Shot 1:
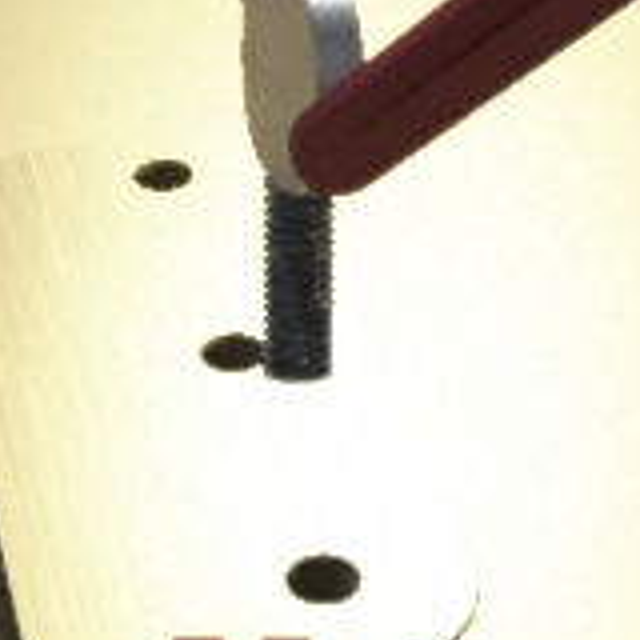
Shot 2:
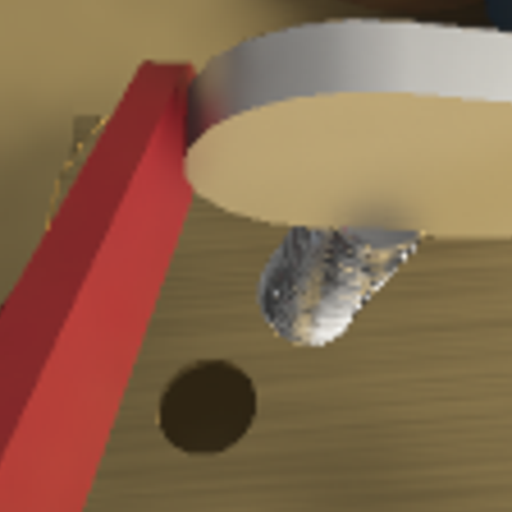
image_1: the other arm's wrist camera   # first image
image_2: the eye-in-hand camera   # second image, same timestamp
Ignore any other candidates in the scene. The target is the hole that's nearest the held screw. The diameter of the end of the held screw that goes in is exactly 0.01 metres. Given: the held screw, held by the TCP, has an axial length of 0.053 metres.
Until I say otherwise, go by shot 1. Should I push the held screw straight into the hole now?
Not yet. Tilt the held screw's back end 20 degrees towards the camera, pivoting on its lower end. Move the held screw 3.3 mm right and 12.2 mm towards the camera. Then slide it straight in.
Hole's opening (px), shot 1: (323, 579)
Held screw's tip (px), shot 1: (297, 374)
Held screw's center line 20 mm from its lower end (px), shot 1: (298, 226)
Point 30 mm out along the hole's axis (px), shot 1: (323, 404)
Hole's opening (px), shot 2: (206, 406)
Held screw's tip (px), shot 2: (304, 296)
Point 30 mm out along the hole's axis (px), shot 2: (167, 286)
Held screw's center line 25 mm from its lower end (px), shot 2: (378, 201)
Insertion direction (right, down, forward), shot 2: [-0.01, 0.60, 0.80]
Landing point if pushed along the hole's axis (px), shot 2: (323, 396)
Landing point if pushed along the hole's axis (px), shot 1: (298, 519)
